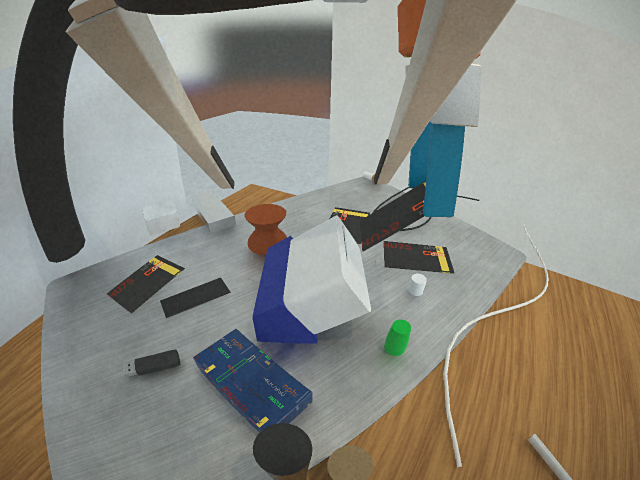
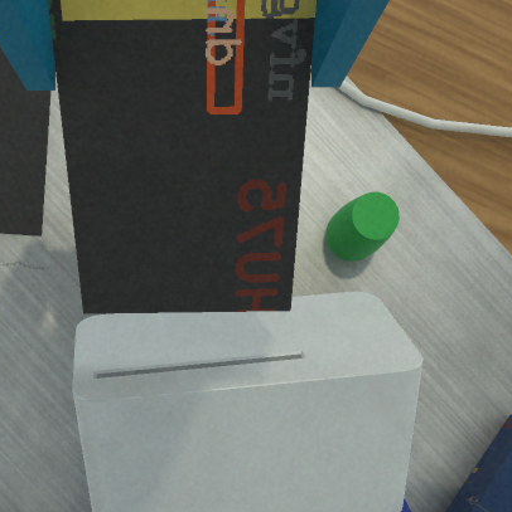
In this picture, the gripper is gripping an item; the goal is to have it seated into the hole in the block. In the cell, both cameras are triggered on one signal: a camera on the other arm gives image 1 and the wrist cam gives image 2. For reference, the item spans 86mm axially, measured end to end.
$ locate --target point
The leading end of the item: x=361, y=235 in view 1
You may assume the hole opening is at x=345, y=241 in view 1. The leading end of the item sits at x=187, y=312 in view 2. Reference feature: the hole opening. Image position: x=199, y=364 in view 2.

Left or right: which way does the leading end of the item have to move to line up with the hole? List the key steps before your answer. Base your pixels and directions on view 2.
Tip at x=187, y=312, hole at x=199, y=364
Gap along the axis ≈ 14.8 mm
Pushed straight in, it lands at x=190, y=360
Its miss has a component of 9.4 px left
Scale that way ≈ 3.7 px/mm
Offset = 9.4 / 3.7 = 2.5 mm
=> right
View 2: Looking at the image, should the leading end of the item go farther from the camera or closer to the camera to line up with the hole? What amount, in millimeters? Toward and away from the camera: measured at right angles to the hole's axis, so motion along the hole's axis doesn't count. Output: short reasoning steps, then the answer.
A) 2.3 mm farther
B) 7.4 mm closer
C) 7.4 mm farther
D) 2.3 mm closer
View 2: tip at x=187, y=312, hole at x=199, y=364
View 1: tip at x=361, y=235, hole at x=345, y=241
Let g be the gap along the axis, d the offset away from view 2's camera, and s the offset to the right in view 2
s ≈ -2.5 mm
In view 2 it looks 13.9 mm out along the axis: 0.86 g + 0.52 d = 13.9
In view 1 it looks 0.9 mm across the axis (down is positive): 0.89 d + 0.46 s = 0.9
Solving: g = 14.8 mm, d = 2.3 mm
=> D
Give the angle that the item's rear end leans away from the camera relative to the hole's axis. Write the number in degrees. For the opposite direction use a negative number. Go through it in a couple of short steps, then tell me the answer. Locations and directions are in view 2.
Tip at x=187, y=312
50 mm back along its center line: x=184, y=118
If it were straight, that would be at x=175, y=113
The difference has a component of 4.0 px closer to the camera
At about 1.02 px/mm, that's 4.0 / 1.02 = 3.9 mm
Its rear end leans asin(3.9 / 50) = 4° that way, so its tip points farther from the camera
=> -4
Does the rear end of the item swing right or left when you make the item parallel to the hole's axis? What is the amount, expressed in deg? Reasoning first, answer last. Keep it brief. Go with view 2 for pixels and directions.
Tip at x=187, y=312
50 mm back along its center line: x=184, y=118
If it were straight, that would be at x=175, y=113
The difference has a component of 8.6 px right
At about 4.49 px/mm, that's 8.6 / 4.49 = 1.9 mm
Its rear end leans asin(1.9 / 50) = 2° that way, so its tip points left
=> 2° left
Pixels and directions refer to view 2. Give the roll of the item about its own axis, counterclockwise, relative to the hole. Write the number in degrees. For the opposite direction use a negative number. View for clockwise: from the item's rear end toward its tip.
-6
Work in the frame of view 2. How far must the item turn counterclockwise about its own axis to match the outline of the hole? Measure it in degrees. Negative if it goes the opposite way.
6
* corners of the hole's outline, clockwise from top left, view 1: x=342, y=224, x=343, y=226, x=348, y=262, x=347, y=260
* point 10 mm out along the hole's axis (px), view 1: x=355, y=236
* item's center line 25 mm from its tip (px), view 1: x=385, y=220
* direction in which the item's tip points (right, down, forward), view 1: [-0.79, 0.49, 0.35]
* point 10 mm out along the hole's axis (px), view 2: x=198, y=331
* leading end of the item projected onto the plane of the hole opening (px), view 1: x=346, y=242
